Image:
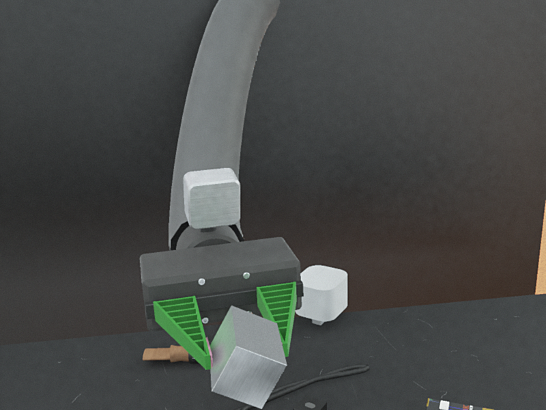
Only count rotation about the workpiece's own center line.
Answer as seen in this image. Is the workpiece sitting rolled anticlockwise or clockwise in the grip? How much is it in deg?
29° clockwise
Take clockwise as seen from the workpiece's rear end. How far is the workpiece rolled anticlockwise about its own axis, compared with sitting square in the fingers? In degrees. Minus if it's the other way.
29
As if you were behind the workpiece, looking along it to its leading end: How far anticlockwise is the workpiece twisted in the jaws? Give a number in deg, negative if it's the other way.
29
